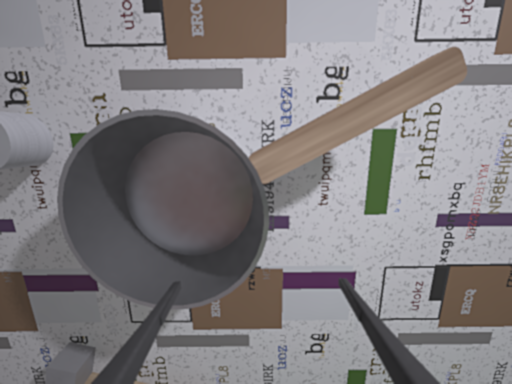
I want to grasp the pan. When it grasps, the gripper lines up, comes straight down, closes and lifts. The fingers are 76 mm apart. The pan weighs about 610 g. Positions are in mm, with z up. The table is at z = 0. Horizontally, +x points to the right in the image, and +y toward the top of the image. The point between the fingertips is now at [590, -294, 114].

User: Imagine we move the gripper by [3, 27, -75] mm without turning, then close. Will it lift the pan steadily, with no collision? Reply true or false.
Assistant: false

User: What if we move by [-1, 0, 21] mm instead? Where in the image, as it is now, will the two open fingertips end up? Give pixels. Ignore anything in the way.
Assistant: [162, 317] and [355, 314]

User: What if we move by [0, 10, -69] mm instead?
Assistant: [209, 216] and [307, 214]
